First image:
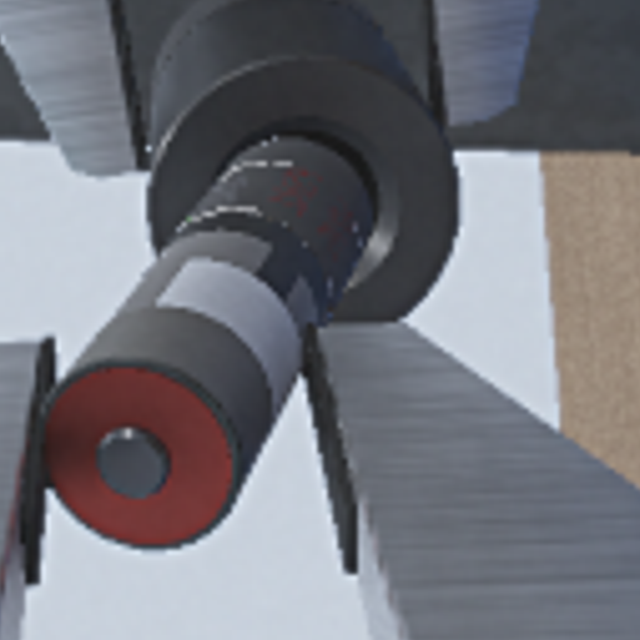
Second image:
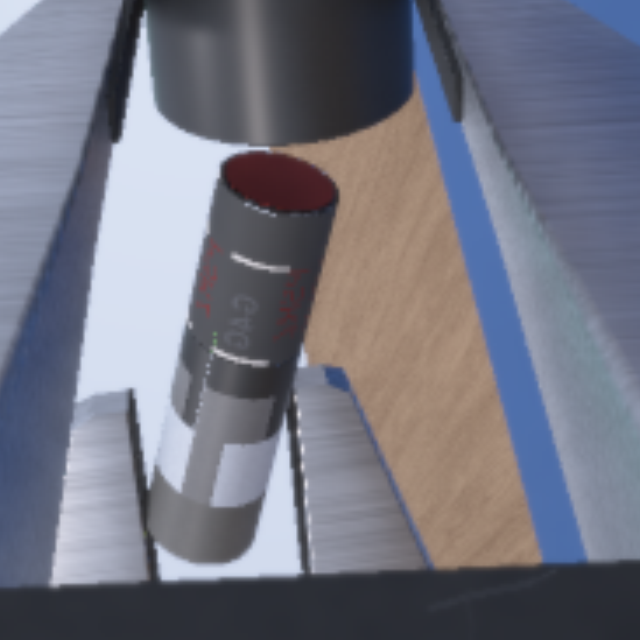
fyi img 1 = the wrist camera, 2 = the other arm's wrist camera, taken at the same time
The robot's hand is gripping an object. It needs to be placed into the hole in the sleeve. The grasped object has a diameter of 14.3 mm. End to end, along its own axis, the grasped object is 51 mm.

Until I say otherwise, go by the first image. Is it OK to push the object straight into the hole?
No. Swing the object's tail end 16 degrees right, pivoting on its tip. Shift the object 1.0 mm right and 2.8 mm away from the camera. Then guide it straight in.

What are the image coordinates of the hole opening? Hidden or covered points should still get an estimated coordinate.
(303, 209)

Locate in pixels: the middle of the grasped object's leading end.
(293, 213)

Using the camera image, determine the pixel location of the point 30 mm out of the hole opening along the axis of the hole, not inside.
(328, 312)

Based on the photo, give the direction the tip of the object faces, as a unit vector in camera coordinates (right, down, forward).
[0.32, -0.35, 0.88]

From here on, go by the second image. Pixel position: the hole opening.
(283, 88)

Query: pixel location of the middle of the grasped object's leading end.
(279, 179)

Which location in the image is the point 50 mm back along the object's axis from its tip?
(199, 523)

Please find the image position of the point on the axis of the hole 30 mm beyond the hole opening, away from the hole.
(300, 315)

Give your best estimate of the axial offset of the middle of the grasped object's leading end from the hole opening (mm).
10.1 mm

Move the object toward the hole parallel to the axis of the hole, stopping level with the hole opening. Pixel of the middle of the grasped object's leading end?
(273, 99)

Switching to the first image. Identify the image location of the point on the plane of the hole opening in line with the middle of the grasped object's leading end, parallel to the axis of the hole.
(286, 184)

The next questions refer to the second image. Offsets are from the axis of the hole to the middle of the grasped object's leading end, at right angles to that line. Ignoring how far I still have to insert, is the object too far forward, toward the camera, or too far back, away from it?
It's too far forward.
